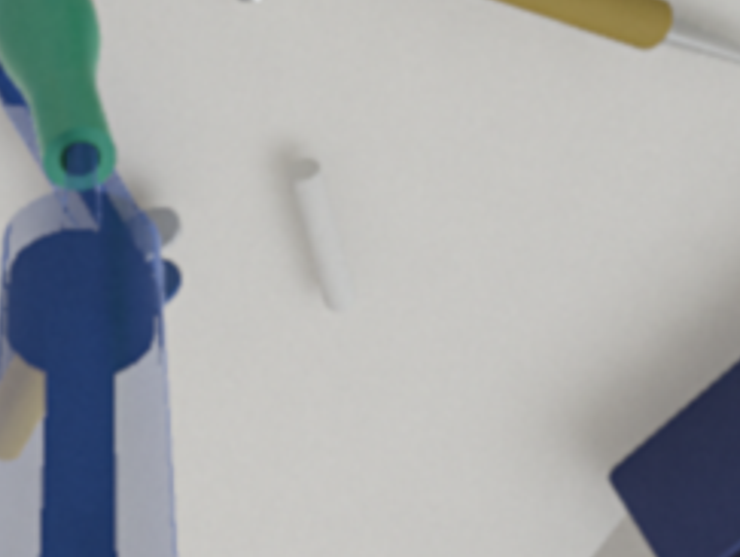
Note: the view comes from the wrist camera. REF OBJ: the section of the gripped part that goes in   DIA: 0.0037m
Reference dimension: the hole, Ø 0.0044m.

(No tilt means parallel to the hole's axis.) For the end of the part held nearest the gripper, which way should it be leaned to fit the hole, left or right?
right

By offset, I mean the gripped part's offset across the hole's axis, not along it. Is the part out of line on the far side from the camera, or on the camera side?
On the camera side, 1 mm.

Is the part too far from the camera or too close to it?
Too close to the camera, by 1 mm.

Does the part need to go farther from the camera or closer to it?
Farther from the camera, by 1 mm.

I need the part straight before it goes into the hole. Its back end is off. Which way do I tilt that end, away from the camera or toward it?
Toward the camera.

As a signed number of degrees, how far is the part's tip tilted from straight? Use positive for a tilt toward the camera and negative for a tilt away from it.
+5°
